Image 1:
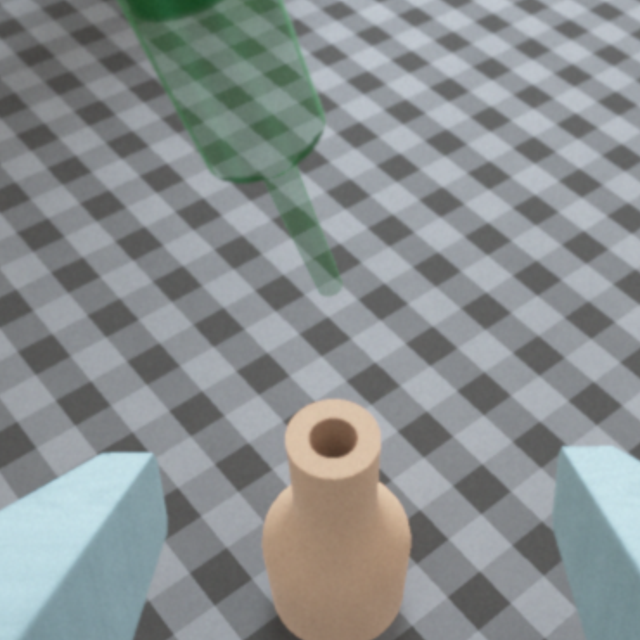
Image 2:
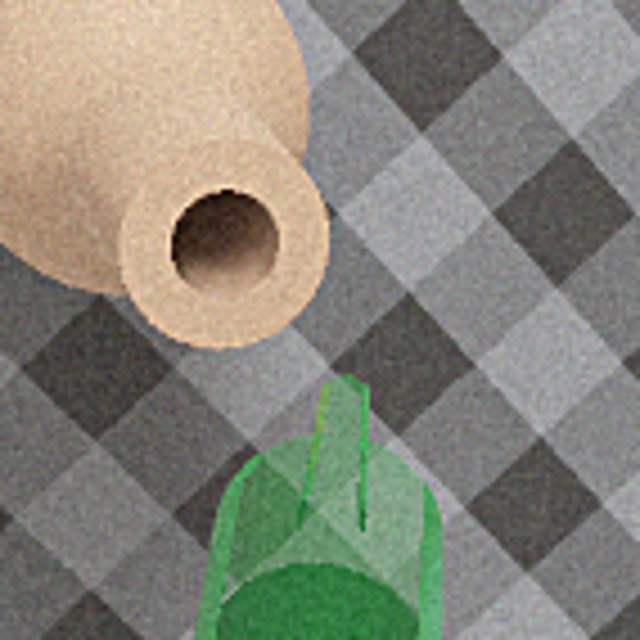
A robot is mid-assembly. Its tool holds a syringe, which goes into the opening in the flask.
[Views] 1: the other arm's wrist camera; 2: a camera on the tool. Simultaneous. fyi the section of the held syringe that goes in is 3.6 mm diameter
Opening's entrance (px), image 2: (225, 244)
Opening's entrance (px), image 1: (333, 437)
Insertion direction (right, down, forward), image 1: [-0.03, 0.51, 0.86]
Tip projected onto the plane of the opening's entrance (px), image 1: (335, 436)
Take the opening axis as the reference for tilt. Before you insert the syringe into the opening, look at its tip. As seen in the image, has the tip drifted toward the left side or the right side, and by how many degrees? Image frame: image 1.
The right side, 17 degrees
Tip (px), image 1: (330, 287)
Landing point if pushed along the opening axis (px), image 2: (229, 241)
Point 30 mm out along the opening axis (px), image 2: (340, 403)
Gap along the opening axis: 30.0 mm
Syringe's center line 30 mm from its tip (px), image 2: (320, 628)
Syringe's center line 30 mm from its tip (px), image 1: (216, 30)
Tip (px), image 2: (345, 398)
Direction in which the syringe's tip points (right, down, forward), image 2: [0.01, -0.50, 0.86]
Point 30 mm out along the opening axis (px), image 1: (328, 288)
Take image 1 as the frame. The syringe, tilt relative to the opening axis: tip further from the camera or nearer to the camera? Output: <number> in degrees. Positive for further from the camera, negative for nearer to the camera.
0
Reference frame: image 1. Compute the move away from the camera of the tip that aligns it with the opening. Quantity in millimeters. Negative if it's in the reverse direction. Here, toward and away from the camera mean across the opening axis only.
-0.2
